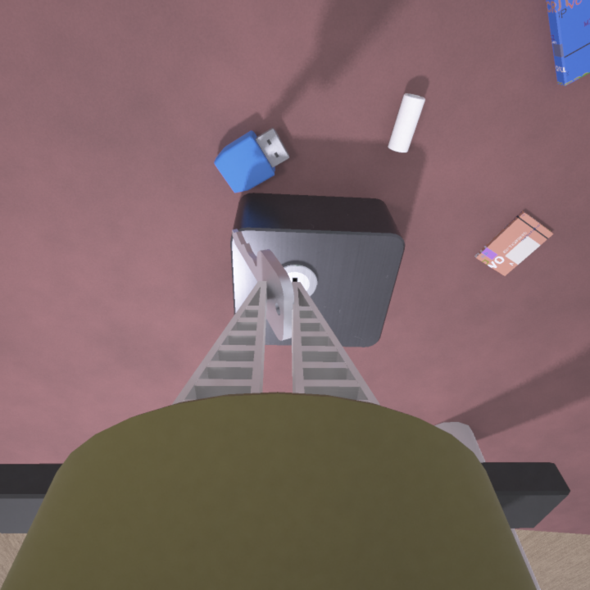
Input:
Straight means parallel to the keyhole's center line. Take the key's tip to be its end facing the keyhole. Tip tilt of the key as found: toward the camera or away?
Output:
As found, the tip is tilted 3° away from the camera.

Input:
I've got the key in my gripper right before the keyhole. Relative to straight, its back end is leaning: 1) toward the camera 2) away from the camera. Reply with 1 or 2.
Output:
1

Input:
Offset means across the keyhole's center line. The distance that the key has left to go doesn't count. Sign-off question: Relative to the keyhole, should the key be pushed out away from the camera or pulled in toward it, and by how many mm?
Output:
Out away from the camera, 24.6 mm

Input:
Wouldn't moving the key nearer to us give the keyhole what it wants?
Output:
No

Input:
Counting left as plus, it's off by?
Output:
27.0 mm

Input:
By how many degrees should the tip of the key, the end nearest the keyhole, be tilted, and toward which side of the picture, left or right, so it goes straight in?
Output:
22° to the right

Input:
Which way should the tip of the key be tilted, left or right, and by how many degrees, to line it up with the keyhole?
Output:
Right, 22 degrees

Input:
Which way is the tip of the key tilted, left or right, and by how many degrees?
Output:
Left, 22 degrees
